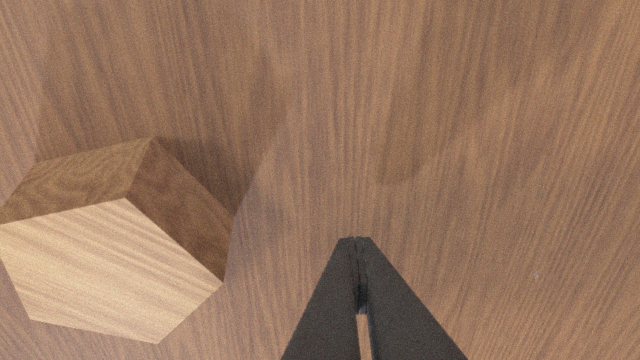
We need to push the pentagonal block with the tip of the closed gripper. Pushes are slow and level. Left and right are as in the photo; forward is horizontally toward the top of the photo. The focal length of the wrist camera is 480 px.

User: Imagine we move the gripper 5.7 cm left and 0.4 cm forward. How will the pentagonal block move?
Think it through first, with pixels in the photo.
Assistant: The push goes from (354, 251) to (159, 245).
In the photo, it goes mostly left.
The center of mass is at (121, 244).
The push's line passes through the center of mass.
Pushing left, through the center of mass, slides it with almost no turn.
Answer: It slides along with almost no turn.
